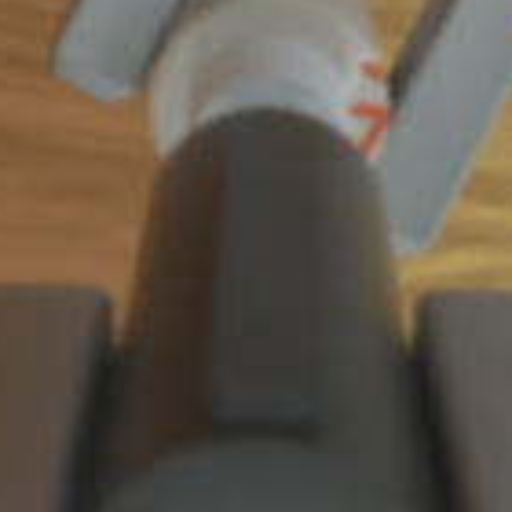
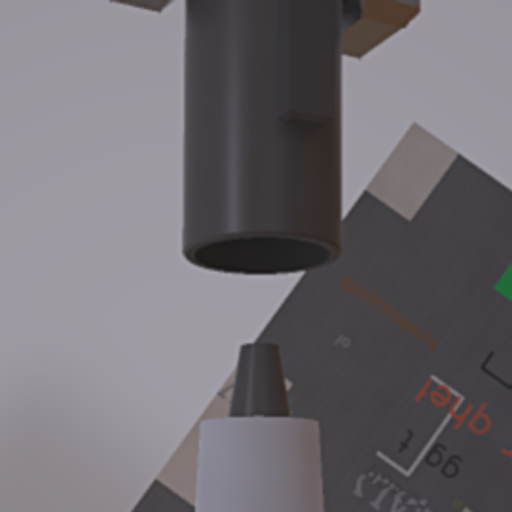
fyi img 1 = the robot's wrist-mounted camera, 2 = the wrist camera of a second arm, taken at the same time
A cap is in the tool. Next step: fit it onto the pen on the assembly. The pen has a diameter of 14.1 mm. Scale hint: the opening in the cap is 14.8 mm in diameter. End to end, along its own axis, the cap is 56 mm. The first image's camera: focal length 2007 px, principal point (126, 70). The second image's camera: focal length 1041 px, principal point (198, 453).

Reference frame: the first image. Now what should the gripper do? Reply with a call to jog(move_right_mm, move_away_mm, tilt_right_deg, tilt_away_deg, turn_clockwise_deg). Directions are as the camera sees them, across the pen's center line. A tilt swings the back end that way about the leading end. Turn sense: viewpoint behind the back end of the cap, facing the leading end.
jog(0.2, 0.1, 0, 0, 0)
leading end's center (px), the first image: (266, 220)
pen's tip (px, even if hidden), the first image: (268, 182)
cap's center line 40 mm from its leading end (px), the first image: (261, 459)
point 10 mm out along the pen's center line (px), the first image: (268, 223)
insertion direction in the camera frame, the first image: [0.07, -0.24, 0.97]
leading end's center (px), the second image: (261, 256)
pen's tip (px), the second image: (259, 346)
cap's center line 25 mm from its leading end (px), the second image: (262, 33)
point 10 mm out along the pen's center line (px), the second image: (260, 255)
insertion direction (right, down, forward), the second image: [-0.01, 1.00, -0.07]
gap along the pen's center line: 9.9 mm
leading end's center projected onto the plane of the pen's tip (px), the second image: (261, 346)
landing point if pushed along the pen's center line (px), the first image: (266, 180)
